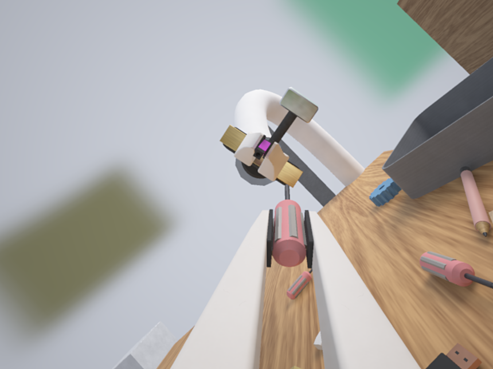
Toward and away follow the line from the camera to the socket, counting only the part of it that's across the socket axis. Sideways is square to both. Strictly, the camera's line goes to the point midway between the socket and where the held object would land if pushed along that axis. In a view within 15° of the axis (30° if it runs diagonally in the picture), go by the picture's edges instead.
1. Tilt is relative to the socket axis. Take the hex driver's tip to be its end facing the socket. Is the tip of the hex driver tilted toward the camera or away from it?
away

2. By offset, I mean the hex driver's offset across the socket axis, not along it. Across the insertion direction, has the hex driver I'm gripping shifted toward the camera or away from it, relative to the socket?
It has shifted away from the camera.

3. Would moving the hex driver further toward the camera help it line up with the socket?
Yes

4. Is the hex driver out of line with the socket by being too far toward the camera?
No

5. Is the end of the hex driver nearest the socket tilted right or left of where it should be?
left

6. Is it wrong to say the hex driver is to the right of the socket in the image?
No
